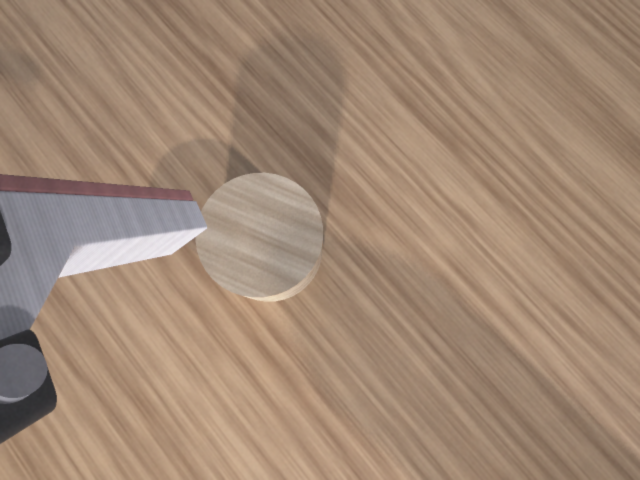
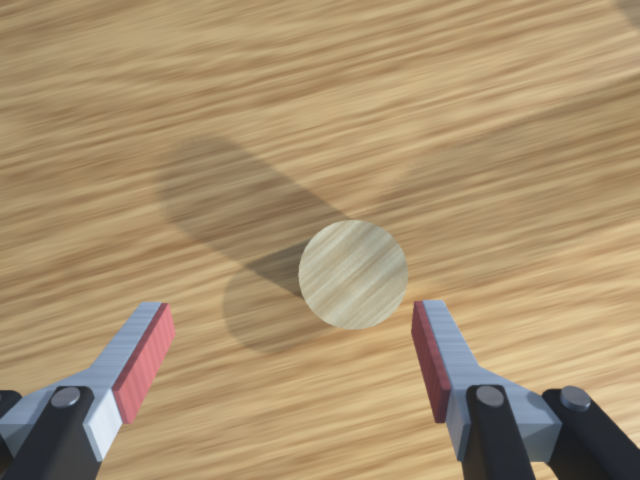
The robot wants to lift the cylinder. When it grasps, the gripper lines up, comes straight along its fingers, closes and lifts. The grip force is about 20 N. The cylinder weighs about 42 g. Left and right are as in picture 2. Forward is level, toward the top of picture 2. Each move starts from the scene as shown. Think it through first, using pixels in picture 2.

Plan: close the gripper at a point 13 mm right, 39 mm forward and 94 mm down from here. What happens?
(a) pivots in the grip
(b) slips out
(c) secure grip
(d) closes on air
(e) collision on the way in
Open fingertips: (271, 210) and (399, 208)
Their height above the table: 25 mm
Way in: clear.
The fingers overlap it by 16 mm from their tips.
They meet a corner or a slope.
That's too steep for friction to hold.
Answer: b

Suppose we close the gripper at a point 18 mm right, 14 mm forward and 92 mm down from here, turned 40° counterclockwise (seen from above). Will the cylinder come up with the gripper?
Open fingertips: (298, 305) and (396, 219)
Their height above the table: 27 mm
Way in: clear.
The fingers overlap it by 13 mm from their tips.
Width at the pads: 49 mm
Once gripped, the pads press on it head-on.
Weight: about 42 g
Center of mass: (351, 273)
The pads can hold that.
Answer: Yes.
